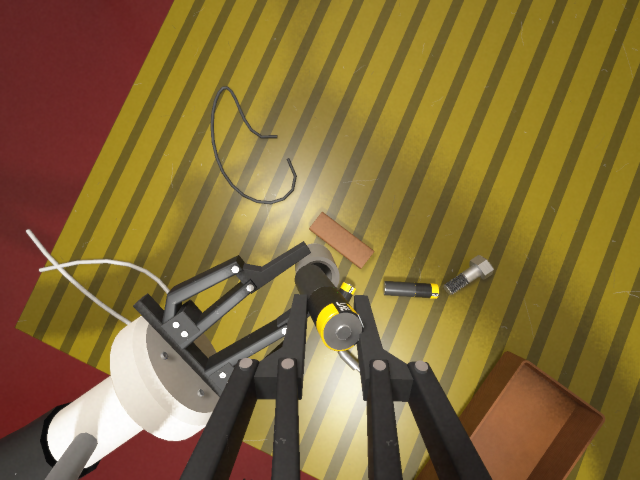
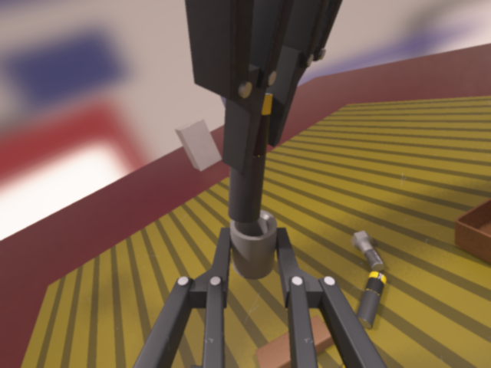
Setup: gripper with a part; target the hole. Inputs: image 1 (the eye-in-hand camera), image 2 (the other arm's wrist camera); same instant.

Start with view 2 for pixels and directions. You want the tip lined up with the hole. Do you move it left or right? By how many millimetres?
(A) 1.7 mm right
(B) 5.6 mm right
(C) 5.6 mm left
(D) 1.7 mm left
B

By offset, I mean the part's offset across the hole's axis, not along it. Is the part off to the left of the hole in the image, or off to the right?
It's off to the left.

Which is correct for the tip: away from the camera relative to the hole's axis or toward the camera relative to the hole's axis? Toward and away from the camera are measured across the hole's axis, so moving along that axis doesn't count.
Toward

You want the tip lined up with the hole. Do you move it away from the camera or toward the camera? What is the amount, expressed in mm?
Away, 3.1 mm

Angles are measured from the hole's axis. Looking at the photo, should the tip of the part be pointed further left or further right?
It should be pointed further right.

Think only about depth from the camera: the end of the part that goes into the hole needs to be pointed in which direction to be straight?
Away from the camera

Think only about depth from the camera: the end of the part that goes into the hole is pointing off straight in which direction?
Toward the camera
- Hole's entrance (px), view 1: x=317, y=277
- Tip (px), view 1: x=309, y=278
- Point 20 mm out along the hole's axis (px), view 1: x=320, y=290
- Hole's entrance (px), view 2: x=253, y=223
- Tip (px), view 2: x=244, y=214
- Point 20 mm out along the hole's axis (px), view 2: x=253, y=195
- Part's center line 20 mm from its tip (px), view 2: x=246, y=182
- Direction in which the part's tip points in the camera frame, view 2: [-0.06, 0.92, 0.40]
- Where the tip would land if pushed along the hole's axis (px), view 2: x=244, y=226
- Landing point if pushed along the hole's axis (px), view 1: x=308, y=273

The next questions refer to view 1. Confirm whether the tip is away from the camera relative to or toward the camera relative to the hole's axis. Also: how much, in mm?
Toward, 3.9 mm

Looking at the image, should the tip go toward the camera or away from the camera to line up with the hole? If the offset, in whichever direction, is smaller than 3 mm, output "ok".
Away
